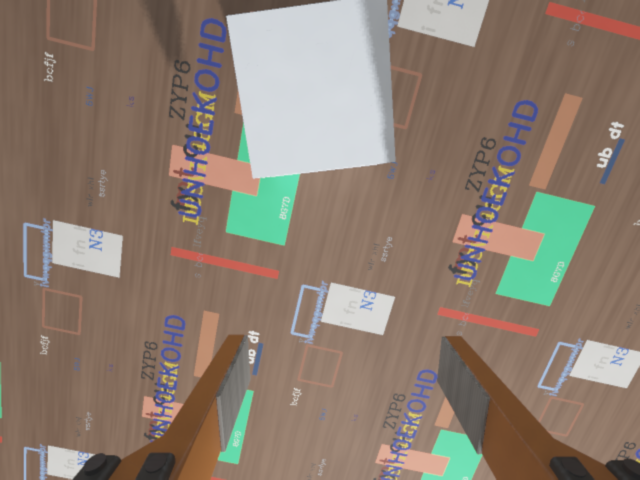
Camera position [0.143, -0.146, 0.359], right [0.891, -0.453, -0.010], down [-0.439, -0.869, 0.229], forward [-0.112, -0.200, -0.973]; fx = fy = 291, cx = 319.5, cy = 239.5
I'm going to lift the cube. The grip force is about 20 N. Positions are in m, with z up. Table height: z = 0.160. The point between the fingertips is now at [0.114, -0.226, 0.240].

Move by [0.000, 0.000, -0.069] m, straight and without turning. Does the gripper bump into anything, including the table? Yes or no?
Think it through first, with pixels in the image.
Path of the gripper's tip: [343, 358] to [336, 296]
Height above the table: 0.080 m to 0.012 m
Nothing is in the way.
Answer: No
